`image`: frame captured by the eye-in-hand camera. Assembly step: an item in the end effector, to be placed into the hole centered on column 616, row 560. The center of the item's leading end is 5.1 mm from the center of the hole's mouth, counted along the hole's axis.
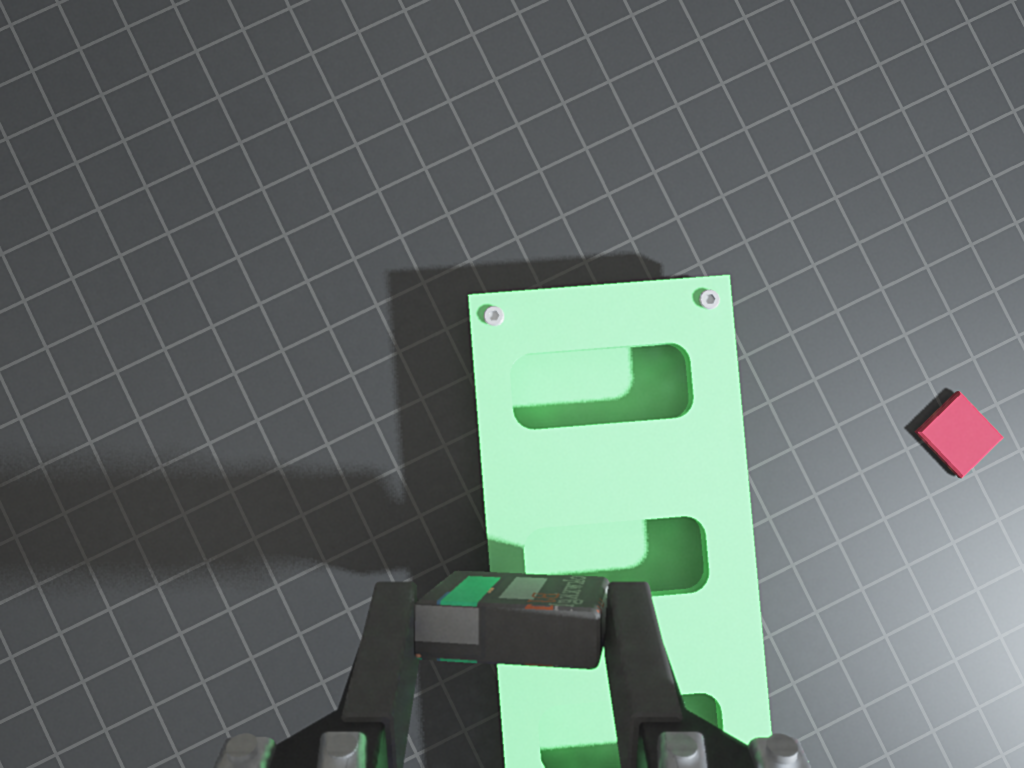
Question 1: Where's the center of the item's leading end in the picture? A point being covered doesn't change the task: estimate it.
(529, 598)
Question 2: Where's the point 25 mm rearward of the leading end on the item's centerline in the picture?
(508, 628)
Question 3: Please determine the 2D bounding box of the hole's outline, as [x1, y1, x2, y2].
[524, 516, 708, 605]
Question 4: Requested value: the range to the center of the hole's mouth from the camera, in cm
19.6 cm
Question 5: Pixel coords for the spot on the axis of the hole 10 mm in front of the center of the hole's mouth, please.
(623, 568)
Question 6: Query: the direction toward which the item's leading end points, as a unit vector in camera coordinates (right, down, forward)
[0.18, 0.02, 0.98]
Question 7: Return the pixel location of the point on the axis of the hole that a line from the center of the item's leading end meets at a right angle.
(620, 564)
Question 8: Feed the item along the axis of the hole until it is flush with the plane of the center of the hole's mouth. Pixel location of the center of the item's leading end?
(528, 594)
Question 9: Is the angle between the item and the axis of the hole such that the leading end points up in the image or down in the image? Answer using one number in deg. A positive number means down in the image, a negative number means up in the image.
-1
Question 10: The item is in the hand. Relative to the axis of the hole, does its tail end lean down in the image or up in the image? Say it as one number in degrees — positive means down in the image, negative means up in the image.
1
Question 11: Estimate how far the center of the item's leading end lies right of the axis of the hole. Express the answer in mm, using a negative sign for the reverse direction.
-20.6
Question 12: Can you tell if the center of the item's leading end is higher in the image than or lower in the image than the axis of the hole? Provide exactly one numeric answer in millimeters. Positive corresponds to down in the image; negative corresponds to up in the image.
7.6
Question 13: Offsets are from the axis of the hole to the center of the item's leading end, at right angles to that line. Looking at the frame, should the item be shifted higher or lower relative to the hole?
Higher
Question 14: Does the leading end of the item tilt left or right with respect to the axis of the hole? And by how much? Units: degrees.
right, 12°
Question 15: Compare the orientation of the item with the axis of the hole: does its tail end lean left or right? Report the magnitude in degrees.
left, 12°
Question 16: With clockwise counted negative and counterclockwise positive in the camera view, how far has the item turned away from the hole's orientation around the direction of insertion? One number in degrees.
-5°
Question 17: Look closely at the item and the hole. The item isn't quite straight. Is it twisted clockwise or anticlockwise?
clockwise
